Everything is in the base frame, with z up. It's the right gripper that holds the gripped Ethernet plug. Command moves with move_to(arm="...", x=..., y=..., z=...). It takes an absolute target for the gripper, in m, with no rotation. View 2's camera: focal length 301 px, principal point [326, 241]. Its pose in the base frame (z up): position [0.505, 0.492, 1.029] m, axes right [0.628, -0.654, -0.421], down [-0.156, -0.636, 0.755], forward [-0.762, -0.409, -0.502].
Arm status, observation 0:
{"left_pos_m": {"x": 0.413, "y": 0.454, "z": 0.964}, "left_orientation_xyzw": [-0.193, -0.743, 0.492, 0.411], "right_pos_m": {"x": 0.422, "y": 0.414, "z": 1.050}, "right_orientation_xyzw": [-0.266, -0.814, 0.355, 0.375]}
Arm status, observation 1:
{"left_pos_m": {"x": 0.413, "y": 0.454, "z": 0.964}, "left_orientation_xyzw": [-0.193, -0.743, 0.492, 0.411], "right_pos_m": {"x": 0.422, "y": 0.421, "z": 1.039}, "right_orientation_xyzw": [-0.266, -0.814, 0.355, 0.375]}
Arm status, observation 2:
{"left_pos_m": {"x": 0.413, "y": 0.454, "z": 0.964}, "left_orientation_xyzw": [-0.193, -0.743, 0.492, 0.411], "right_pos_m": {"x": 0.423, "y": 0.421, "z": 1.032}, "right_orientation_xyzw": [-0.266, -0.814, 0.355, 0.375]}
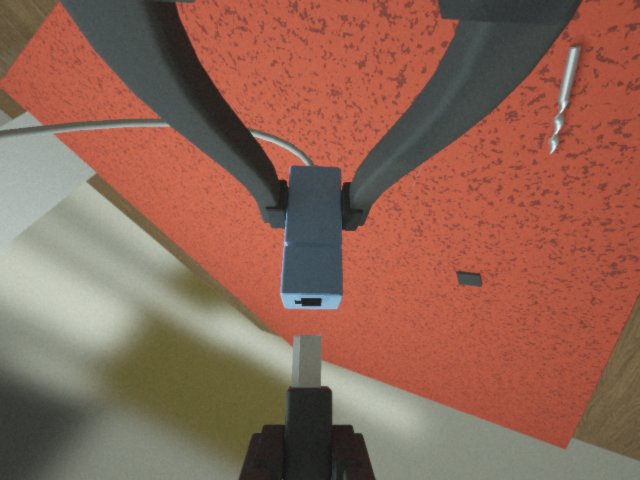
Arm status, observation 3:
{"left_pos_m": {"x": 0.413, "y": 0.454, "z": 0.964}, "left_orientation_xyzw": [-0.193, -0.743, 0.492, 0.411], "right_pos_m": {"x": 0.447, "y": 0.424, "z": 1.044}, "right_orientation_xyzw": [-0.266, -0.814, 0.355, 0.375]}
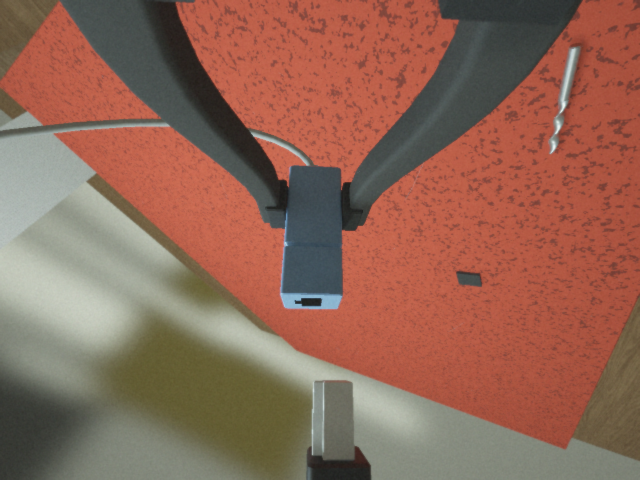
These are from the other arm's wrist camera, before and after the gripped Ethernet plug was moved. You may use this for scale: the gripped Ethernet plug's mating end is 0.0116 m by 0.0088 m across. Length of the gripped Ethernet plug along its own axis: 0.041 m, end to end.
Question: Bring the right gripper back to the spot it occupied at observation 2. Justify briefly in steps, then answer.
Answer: Now at {"x": 0.447, "y": 0.424, "z": 1.044}
Move by {"x": -0.024, "y": -0.003, "z": -0.012}
x: 0.447 - 0.024 = 0.423
y: 0.424 - 0.003 = 0.421
z: 1.044 - 0.012 = 1.032
So: move_to(arm="right", x=0.423, y=0.421, z=1.032)
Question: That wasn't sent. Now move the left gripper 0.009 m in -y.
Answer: move_to(arm="left", x=0.413, y=0.445, z=0.964)
